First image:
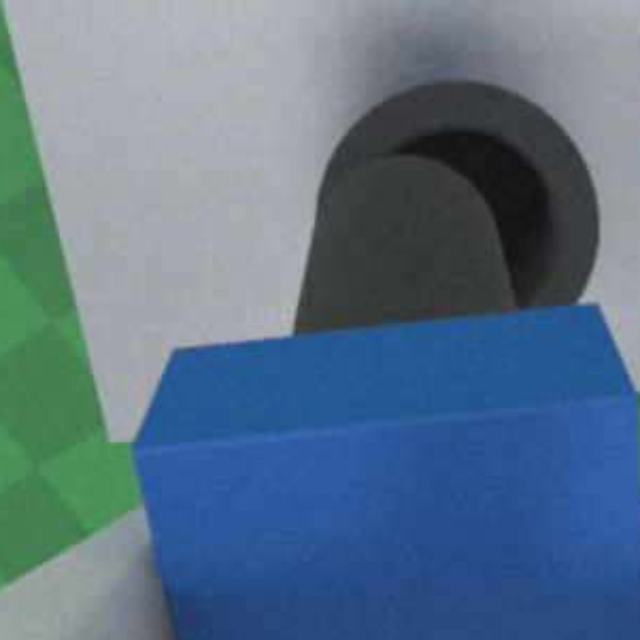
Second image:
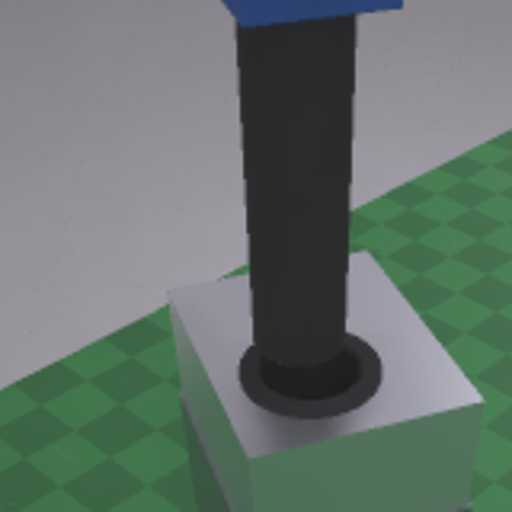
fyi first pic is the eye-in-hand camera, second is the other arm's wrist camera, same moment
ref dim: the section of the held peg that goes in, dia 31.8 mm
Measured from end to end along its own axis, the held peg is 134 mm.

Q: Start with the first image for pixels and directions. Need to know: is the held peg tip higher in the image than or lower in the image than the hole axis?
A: Lower
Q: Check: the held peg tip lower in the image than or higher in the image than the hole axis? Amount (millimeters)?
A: Lower, 1.5 mm
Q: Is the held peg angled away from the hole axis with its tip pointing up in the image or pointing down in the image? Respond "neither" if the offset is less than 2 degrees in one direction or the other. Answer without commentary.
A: neither
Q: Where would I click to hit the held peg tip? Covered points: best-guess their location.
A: [405, 248]
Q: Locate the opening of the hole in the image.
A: [457, 232]
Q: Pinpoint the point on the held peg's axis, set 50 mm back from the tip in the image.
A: [407, 341]
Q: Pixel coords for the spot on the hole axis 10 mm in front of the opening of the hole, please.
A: [458, 248]
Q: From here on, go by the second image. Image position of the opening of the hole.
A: [310, 367]
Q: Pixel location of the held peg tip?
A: [299, 342]
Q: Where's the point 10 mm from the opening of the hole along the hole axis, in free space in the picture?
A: [310, 342]
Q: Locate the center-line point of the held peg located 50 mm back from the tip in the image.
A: [298, 204]
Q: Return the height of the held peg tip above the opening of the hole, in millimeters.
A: 4.4 mm
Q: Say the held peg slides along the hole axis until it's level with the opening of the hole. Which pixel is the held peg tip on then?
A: [299, 353]
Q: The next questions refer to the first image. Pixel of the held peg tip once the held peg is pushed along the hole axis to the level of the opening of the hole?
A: [406, 241]
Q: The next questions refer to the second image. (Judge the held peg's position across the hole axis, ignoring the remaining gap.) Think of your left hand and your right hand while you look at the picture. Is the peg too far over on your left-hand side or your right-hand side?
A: It's too far over on the left-hand side.
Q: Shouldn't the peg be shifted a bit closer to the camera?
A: Yes
